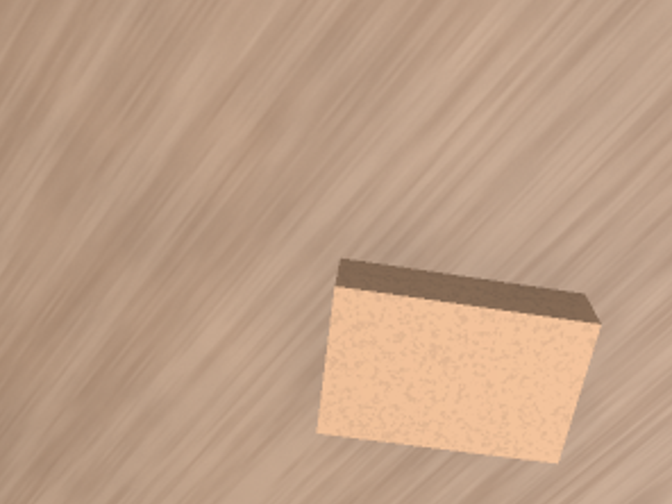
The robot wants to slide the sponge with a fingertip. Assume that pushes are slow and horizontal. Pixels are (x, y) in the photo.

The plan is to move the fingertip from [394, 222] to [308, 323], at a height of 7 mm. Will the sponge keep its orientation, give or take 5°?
No
